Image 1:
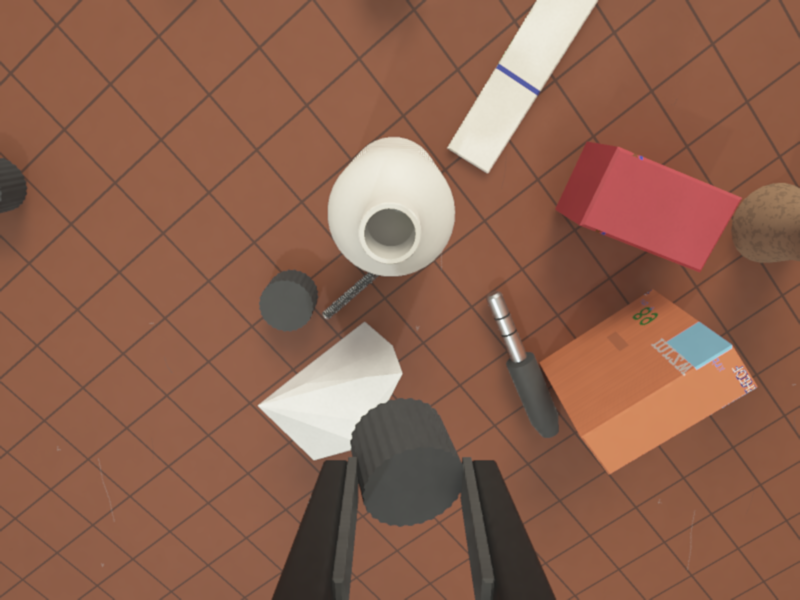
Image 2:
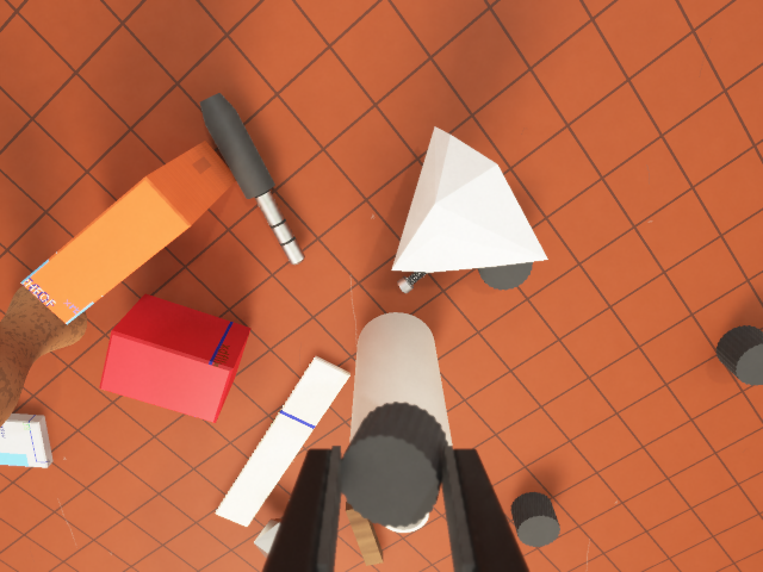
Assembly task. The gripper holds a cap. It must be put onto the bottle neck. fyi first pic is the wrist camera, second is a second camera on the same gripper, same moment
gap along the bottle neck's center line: 17.8 mm
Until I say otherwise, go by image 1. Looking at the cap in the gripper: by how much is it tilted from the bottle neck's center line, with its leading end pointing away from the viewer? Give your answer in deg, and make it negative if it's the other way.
-9
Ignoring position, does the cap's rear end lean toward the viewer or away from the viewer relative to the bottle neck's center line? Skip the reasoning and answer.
away
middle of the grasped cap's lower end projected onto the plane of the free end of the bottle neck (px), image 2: x=400, y=395
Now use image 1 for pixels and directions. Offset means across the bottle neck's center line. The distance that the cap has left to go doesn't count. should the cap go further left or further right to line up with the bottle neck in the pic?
further left
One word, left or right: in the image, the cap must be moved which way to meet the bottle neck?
left
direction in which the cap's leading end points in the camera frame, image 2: [0.23, -0.24, 0.94]
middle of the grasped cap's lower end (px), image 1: x=397, y=436
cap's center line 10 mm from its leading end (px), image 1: x=408, y=470
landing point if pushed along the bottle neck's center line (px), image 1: x=397, y=396
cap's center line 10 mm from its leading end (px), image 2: x=392, y=469
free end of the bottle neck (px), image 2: x=403, y=514
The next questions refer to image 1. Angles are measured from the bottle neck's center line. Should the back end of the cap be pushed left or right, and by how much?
Left, 14°
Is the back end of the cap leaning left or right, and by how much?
Right, 14°
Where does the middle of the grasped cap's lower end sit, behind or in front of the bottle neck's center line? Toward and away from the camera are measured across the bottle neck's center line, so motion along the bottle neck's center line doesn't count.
behind
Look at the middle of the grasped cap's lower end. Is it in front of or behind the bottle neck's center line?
behind
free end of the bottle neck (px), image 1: x=389, y=234
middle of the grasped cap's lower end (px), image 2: x=402, y=444
